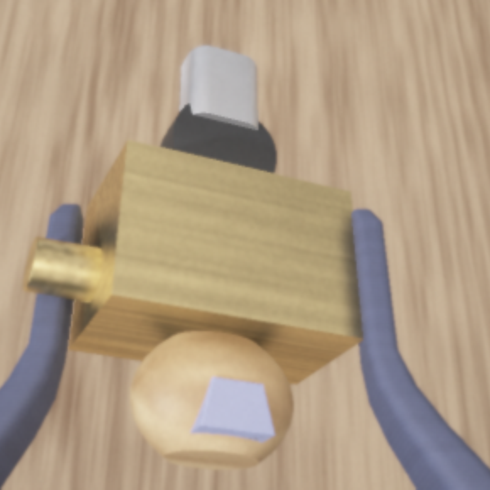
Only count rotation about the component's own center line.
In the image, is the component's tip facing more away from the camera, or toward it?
Away
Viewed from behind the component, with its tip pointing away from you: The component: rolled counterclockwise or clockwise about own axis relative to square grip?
Clockwise
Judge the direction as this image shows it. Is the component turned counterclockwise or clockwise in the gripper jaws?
Clockwise
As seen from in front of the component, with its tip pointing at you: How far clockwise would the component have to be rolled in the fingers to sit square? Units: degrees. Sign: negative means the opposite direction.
22
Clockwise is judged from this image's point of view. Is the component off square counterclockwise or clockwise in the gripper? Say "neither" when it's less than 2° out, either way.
Clockwise
